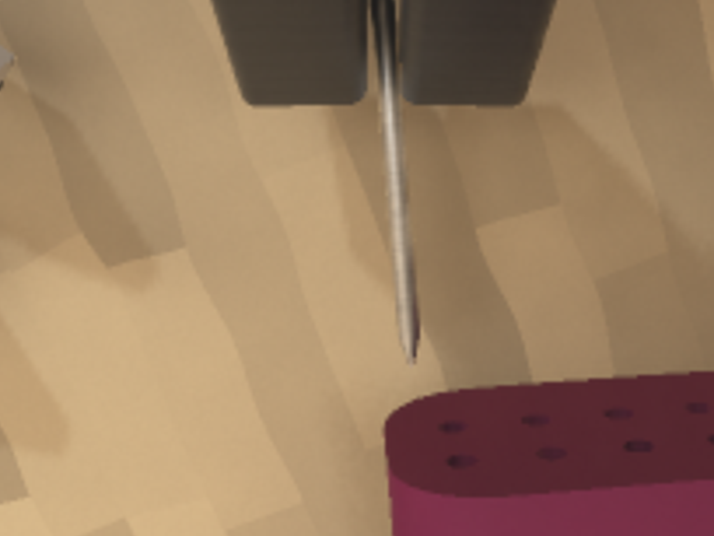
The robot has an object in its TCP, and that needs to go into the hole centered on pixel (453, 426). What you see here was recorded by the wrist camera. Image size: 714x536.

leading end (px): [411, 367]
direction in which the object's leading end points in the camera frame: [0.08, 0.90, 0.42]
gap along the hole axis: 10.5 mm
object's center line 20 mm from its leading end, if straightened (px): [398, 198]
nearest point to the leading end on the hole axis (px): [448, 347]
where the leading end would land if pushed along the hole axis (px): [417, 450]
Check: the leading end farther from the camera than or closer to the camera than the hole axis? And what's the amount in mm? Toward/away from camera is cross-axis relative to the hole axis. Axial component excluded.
6.7 mm closer
